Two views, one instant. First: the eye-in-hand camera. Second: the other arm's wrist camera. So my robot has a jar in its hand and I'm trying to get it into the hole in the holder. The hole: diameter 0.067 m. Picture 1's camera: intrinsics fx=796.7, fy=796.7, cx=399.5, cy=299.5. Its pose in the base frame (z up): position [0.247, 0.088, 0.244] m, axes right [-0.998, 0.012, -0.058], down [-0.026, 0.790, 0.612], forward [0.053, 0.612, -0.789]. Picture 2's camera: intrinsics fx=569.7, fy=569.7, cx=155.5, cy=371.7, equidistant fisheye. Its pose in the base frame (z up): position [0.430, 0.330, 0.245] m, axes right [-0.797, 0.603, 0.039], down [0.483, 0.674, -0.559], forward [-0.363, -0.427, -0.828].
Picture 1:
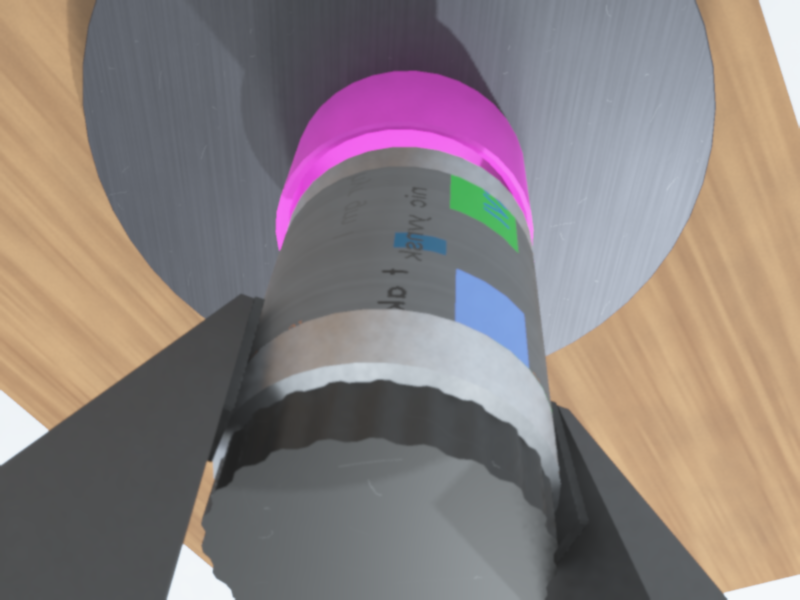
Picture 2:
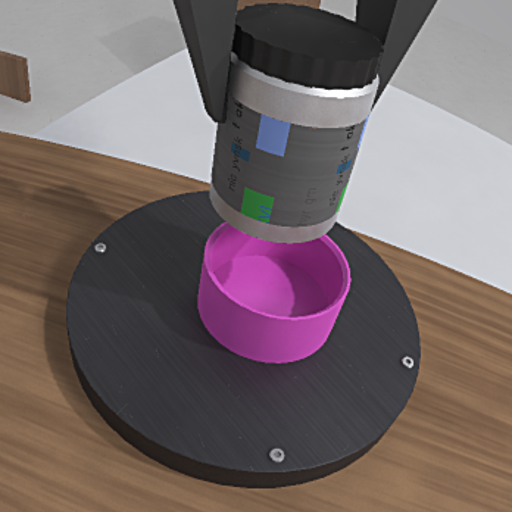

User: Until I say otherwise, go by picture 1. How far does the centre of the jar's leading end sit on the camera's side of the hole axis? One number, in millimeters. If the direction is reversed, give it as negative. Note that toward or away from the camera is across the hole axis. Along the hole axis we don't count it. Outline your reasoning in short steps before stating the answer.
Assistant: Picture 1: leading end at (408, 253), hole at (403, 240)
Picture 2: leading end at (273, 202), hole at (278, 261)
Let g be the gap along the axis, d the offset away from picture 1's camera, and s the offset to the right in picture 1
s ≈ 1.7 mm
In picture 1 it looks 3.1 mm out along the axis: 0.55 g + 0.83 d - 0.01 s = 3.1
In picture 2 it looks 26.4 mm out along the axis: 0.73 g - 0.42 d + 0.53 s = 26.4
Solving: g = 26.9 mm, d = -14.0 mm
Answer: 14.0
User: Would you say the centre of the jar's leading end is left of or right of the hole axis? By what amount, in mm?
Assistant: Right, 1.7 mm
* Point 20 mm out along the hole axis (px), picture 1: (399, 281)
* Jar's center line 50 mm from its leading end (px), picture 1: (394, 394)
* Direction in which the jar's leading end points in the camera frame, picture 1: [0.07, -0.61, 0.79]
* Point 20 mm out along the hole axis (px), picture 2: (287, 231)
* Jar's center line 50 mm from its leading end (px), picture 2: (293, 111)
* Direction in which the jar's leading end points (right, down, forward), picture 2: [-0.03, 0.56, 0.83]
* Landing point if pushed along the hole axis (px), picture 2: (263, 243)
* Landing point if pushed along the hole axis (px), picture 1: (413, 198)
